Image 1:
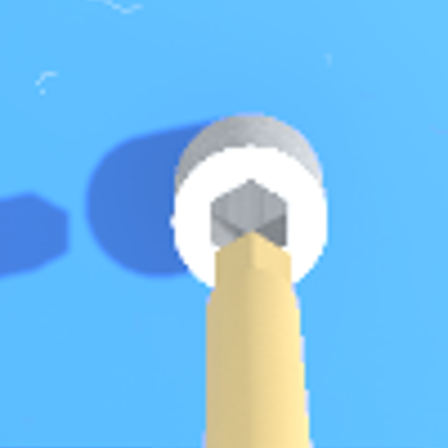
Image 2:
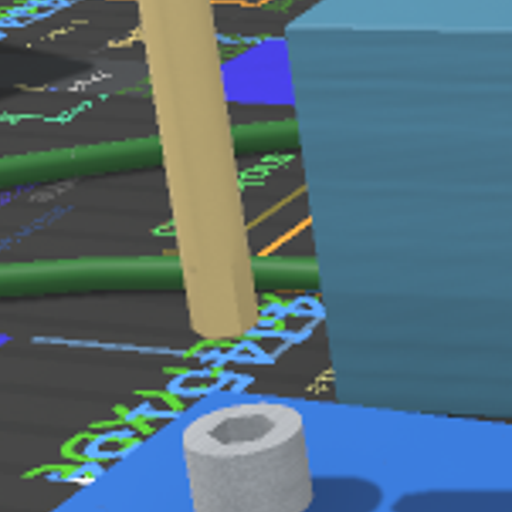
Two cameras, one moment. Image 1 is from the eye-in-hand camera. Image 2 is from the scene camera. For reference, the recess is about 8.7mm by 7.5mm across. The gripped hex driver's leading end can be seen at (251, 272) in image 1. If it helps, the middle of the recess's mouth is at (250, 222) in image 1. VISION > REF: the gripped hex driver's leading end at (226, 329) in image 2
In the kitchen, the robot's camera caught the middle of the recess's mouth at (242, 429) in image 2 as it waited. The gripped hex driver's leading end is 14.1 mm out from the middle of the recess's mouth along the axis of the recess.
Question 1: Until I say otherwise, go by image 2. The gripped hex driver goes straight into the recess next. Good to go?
Yes. It's lined up and straight, so push it straight in.
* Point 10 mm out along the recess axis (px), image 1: (251, 258)
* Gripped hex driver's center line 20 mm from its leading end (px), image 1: (254, 355)
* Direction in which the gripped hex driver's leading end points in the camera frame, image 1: [-0.02, -0.52, 0.85]
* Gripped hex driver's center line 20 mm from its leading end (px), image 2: (203, 181)
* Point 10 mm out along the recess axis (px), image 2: (231, 358)
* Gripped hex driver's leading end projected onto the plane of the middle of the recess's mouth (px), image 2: (242, 429)
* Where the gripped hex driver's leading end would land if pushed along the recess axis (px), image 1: (249, 221)
